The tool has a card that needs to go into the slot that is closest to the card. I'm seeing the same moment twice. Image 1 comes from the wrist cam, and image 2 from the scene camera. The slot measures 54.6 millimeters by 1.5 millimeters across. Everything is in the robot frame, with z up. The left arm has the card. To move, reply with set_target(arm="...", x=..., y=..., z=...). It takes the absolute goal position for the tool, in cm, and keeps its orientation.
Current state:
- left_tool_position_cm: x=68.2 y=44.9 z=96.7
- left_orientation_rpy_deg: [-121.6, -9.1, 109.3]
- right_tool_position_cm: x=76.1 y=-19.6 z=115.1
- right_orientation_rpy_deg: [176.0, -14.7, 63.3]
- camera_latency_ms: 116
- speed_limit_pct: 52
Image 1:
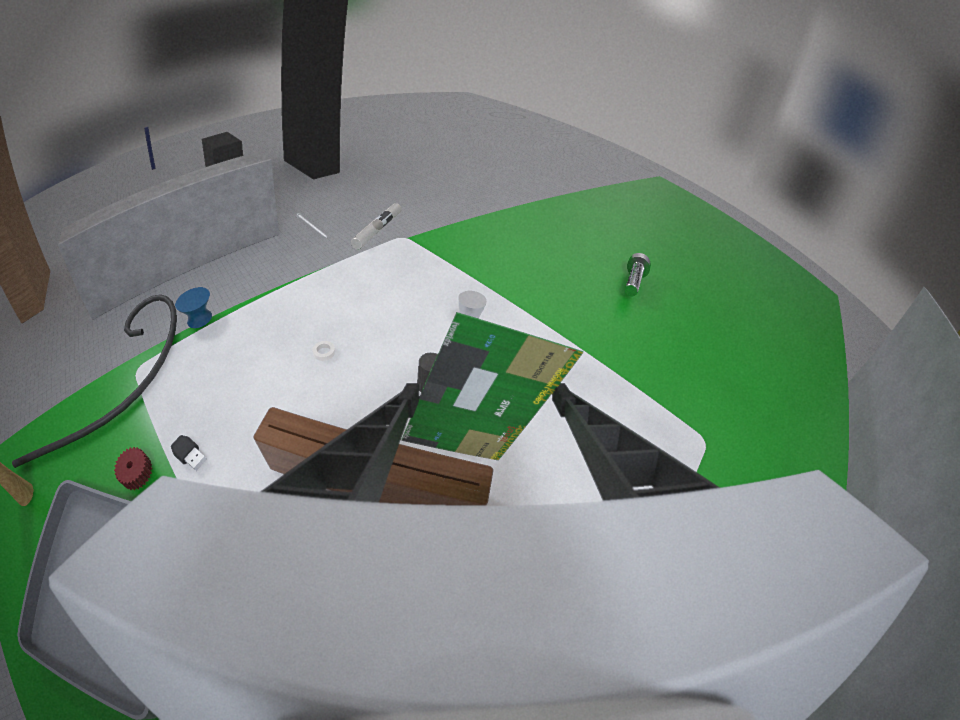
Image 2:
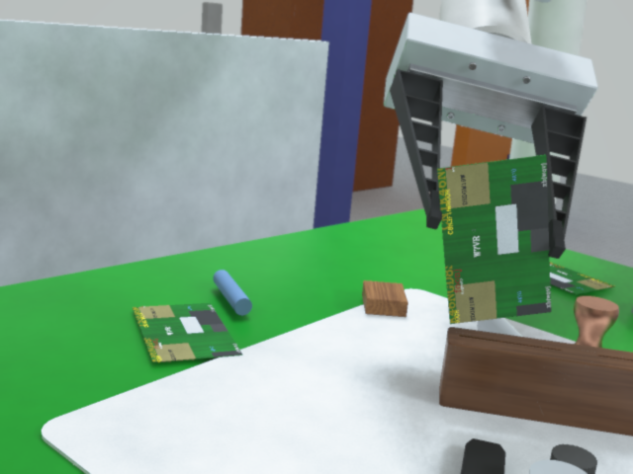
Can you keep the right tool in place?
set_target(arm="right", x=76.1, y=-19.6, z=115.1)
